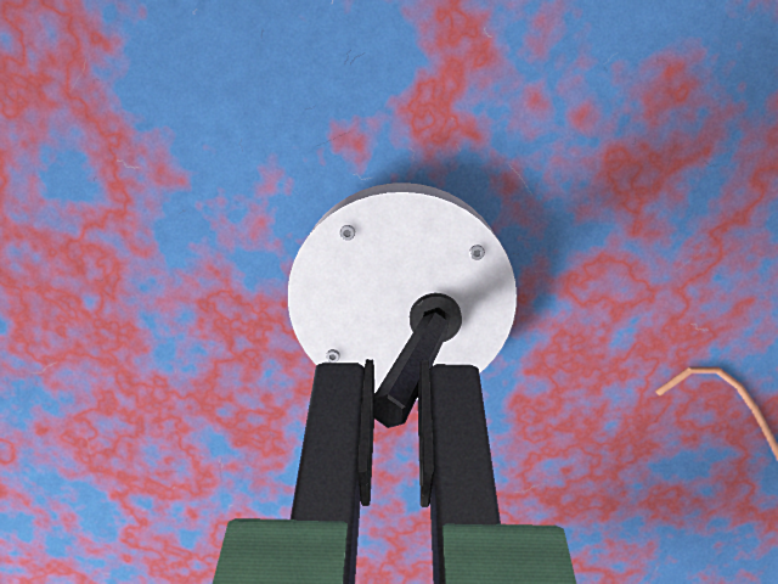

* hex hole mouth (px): (435, 320)
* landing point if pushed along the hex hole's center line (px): (434, 319)
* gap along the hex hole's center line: 4.3 mm
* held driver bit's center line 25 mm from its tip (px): (415, 361)
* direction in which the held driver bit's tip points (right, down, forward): [0.31, -0.36, 0.88]
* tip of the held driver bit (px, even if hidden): (435, 325)
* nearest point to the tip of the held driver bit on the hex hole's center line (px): (436, 326)

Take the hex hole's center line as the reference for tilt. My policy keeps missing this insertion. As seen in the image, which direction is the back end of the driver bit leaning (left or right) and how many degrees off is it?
Left, 16.1 degrees

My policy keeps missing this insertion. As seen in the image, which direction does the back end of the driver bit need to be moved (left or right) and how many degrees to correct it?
Right, 16.1 degrees

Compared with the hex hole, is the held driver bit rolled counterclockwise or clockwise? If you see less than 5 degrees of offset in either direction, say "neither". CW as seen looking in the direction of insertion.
counterclockwise

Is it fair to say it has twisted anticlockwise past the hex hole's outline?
Yes
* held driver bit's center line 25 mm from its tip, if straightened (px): (440, 365)

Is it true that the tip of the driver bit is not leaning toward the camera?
Yes

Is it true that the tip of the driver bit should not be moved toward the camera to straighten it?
No
